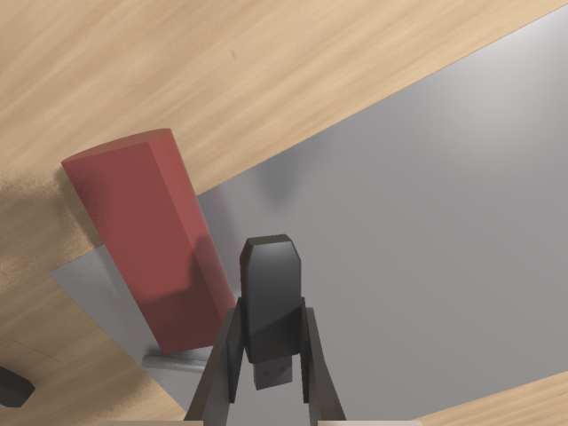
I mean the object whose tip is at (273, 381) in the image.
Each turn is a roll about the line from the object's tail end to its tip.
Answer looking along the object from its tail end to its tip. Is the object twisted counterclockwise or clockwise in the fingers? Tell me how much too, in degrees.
Counterclockwise, 17 degrees

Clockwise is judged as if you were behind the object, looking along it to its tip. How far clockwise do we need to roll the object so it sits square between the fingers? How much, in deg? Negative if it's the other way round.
17
